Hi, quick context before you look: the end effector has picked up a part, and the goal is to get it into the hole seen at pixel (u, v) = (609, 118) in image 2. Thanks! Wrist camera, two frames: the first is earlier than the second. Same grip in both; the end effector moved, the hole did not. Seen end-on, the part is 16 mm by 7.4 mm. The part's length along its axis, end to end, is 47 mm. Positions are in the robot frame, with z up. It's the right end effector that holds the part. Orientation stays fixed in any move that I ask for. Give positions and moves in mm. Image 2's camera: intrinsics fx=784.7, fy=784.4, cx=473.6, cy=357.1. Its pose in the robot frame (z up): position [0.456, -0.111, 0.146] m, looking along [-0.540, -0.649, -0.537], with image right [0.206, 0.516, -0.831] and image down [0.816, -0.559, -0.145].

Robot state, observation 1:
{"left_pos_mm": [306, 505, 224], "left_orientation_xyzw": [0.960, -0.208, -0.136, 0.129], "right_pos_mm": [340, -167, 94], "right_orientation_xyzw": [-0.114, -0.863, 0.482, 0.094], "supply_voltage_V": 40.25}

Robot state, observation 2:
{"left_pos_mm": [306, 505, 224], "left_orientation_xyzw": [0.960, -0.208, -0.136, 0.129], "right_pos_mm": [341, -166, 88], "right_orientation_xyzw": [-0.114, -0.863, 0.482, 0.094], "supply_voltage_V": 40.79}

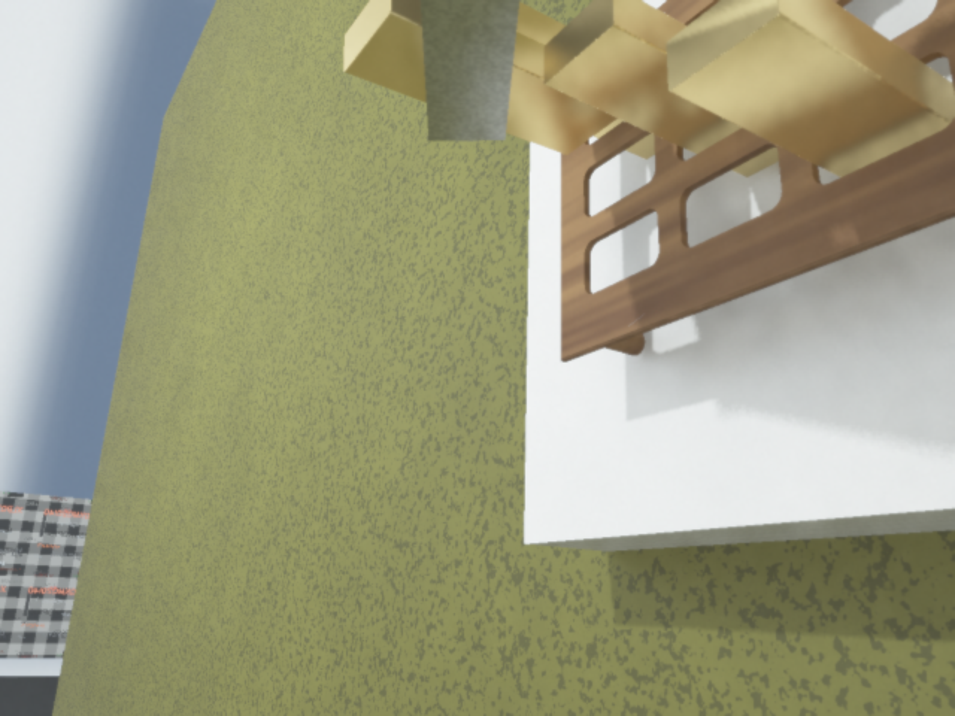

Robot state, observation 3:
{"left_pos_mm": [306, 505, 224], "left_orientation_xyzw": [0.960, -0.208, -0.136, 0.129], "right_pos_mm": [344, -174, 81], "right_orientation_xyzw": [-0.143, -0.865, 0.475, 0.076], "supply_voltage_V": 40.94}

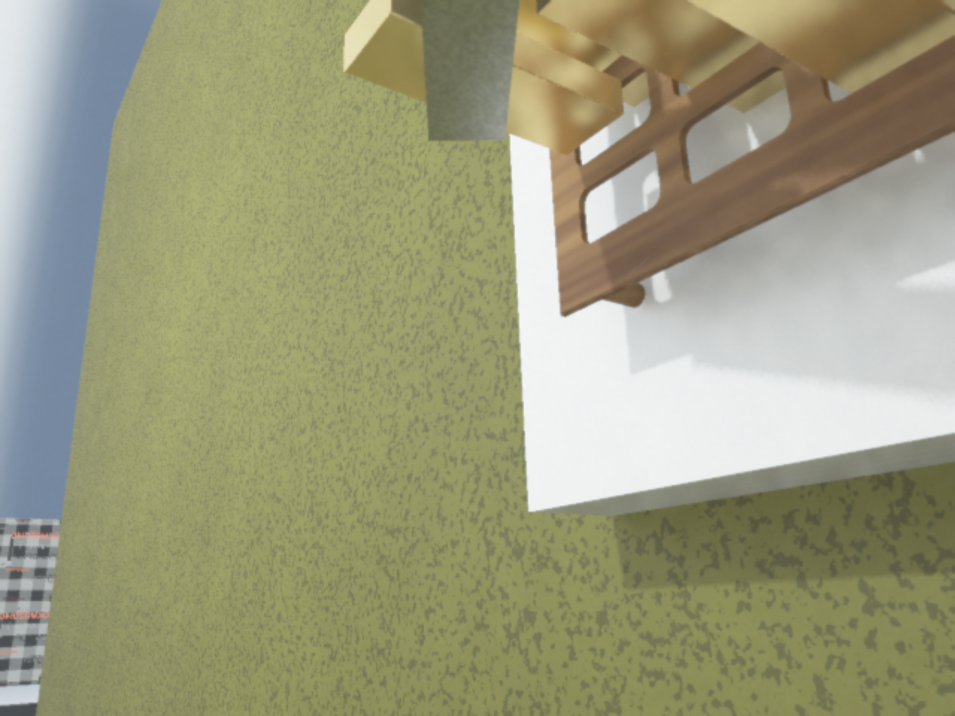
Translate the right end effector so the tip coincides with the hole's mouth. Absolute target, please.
[345, -172, 78]
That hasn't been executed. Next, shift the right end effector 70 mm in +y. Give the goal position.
[344, -104, 81]
